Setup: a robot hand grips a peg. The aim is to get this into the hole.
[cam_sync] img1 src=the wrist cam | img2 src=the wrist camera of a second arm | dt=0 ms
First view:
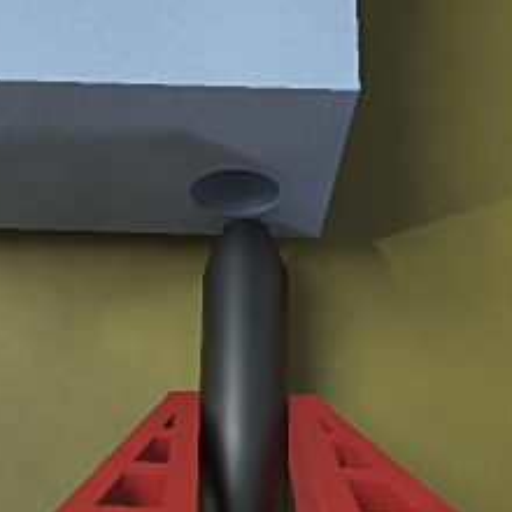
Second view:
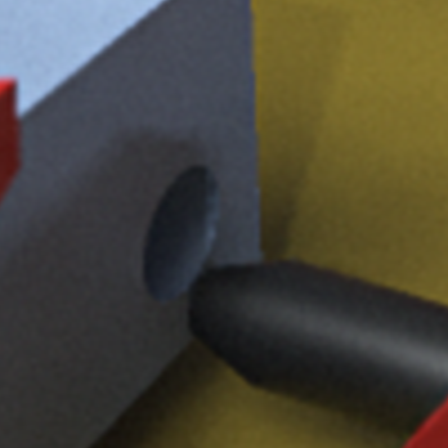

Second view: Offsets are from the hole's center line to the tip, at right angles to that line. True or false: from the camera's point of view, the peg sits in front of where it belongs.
False

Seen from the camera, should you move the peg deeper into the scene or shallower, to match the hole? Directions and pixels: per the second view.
Shallower

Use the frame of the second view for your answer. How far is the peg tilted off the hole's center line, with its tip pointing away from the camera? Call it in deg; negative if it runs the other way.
0

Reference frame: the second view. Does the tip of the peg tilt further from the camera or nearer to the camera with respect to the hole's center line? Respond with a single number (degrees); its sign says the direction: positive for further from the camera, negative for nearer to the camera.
0
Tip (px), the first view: (246,229)
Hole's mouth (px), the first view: (235,193)
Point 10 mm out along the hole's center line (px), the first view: (234,254)
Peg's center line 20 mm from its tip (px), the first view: (244,349)
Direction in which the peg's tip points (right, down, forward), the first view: [0.04, -0.93, 0.37]
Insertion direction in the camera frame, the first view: [0.04, -0.93, 0.37]
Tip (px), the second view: (207,301)
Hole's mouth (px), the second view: (182,232)
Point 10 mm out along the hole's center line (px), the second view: (272,260)
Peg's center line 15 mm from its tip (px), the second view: (340,343)
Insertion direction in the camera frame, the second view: [-0.92, -0.22, 0.33]
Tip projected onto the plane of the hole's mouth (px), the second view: (198,298)
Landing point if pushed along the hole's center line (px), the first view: (246,223)
